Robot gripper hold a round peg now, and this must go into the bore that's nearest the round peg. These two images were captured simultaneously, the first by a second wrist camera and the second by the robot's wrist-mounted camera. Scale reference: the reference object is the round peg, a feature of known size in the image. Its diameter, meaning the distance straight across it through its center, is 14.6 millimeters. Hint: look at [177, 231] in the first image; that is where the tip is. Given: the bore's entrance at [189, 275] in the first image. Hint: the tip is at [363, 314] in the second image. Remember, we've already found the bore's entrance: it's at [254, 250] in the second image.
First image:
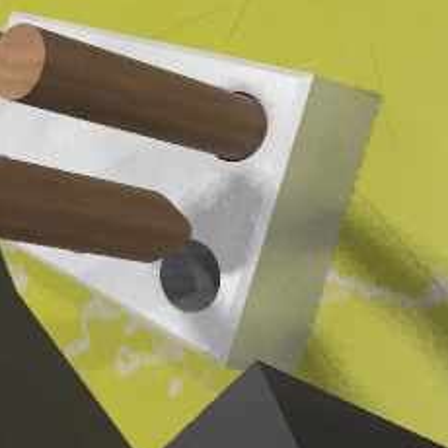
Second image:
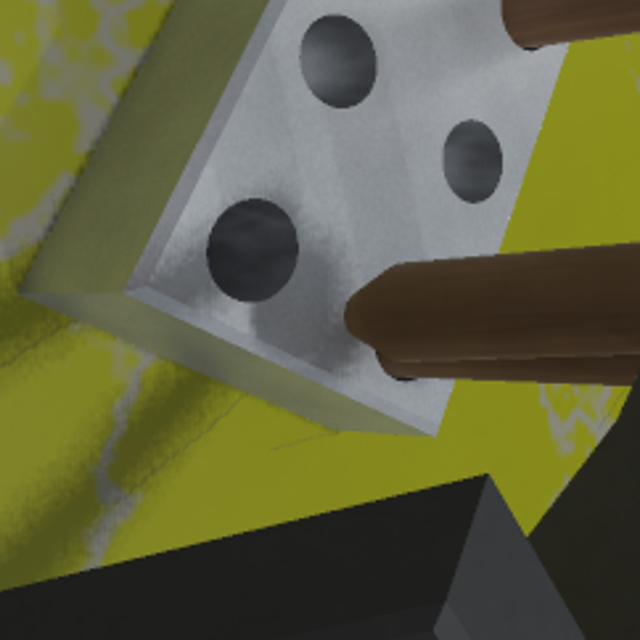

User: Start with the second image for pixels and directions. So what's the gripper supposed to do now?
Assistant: Tilt the round peg's tail end 3 deg down in the image, pivoting on its tip. Shift the round peg 10 mm up in the image and 7 mm toward the camera. Then push it straight in.
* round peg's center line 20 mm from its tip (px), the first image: [108, 218]
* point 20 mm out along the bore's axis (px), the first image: [129, 267]
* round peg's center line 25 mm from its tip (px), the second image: [490, 306]
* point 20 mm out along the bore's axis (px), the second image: [344, 247]
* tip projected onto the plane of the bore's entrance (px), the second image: [290, 314]
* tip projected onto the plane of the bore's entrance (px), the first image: [225, 240]

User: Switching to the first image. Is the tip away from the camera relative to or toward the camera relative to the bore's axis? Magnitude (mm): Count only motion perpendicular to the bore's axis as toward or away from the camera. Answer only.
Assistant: toward, 8 mm

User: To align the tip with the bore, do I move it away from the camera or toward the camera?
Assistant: away
